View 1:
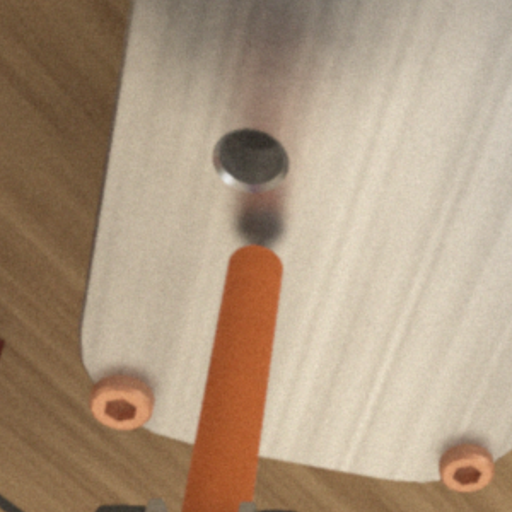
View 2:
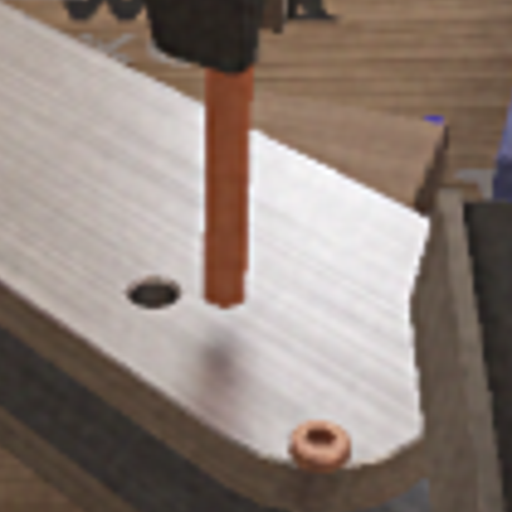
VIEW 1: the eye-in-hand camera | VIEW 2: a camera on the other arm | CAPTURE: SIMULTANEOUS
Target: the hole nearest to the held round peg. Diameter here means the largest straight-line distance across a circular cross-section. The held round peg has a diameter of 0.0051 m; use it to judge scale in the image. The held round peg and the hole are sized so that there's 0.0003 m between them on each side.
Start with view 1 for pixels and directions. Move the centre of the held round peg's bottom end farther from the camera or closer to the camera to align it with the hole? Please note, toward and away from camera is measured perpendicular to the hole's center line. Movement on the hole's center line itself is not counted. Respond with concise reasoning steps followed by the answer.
View 1: leading end at [255, 267], hole at [250, 161]
View 2: leading end at [224, 295], hole at [153, 292]
Let g be the gap along the axis, d the offset away from view 1's camera, and s the offset to the right in view 1
s ≈ 1.7 mm
In view 1 it looks 9.6 mm out along the axis: 0.55 g + 0.84 d - 0.01 s = 9.6
In view 2 it looks -0.3 mm out along the axis: 0.82 g - 0.38 d + 0.43 s = -0.3
Solving: g = 3.1 mm, d = 9.4 mm
Answer: Closer
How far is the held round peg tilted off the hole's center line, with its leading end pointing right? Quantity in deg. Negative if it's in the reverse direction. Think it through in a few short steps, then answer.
Leading end at [255, 267]
20 mm back along its center line: [232, 414]
If it were straight, that would be at [237, 414]
The difference has a component of 4.9 px left
At about 12.52 px/mm, that's 4.9 / 12.52 = 0.4 mm
Its tail end leans asin(0.4 / 20) = 1° that way, so its leading end points right
Answer: 1
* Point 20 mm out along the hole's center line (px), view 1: [230, 299]
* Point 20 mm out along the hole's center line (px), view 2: [154, 148]
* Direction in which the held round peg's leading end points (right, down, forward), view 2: [0.00, 0.89, 0.46]
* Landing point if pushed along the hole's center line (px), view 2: [224, 317]
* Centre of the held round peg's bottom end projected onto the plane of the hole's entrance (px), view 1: [258, 247]
